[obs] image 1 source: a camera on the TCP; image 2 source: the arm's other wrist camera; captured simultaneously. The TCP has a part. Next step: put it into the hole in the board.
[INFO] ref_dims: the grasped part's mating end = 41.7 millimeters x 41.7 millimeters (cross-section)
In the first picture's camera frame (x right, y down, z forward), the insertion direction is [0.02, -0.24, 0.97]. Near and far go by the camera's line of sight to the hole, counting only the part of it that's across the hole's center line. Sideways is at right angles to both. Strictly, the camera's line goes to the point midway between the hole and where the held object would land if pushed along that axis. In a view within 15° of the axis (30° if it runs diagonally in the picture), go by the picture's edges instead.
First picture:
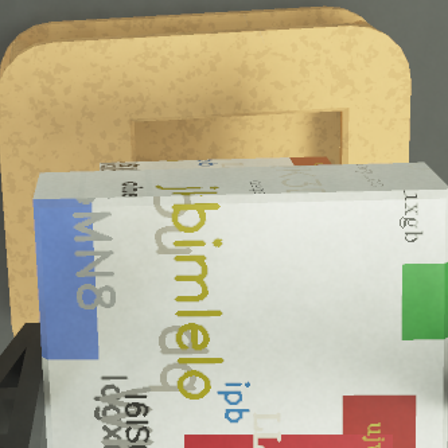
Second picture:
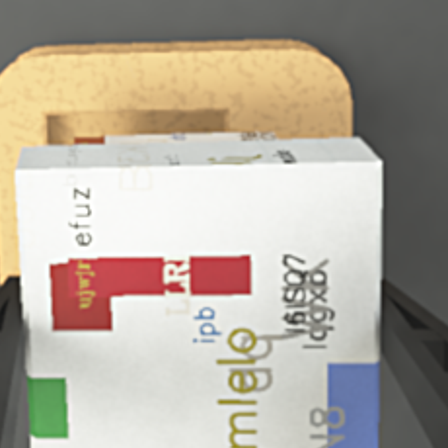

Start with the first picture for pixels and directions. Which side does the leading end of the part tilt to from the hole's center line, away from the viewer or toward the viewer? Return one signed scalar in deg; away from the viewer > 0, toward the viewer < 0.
5
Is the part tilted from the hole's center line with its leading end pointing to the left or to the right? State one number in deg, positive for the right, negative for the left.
3
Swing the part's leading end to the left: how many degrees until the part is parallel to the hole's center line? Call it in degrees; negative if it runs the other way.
3
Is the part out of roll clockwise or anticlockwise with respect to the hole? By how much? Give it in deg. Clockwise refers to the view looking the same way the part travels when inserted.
0°
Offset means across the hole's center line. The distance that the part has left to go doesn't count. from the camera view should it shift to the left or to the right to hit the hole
to the right
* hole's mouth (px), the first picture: (240, 214)
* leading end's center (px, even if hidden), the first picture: (214, 263)
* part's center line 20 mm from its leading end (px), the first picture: (224, 307)
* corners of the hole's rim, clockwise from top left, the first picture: (134, 123), (344, 112), (341, 302), (141, 311)
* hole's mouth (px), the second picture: (136, 201)
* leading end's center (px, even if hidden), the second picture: (174, 225)
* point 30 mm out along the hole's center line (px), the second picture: (131, 243)
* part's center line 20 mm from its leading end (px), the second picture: (183, 265)
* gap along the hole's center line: 20.3 mm
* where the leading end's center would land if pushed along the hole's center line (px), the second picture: (173, 198)
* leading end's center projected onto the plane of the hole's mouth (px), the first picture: (198, 219)
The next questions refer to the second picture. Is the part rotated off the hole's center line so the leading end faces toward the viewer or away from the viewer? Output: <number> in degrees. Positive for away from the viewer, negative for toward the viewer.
-4
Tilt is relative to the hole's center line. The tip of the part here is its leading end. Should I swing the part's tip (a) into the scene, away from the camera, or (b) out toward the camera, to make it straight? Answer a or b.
a
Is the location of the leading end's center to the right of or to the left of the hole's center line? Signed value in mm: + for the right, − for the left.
8.7
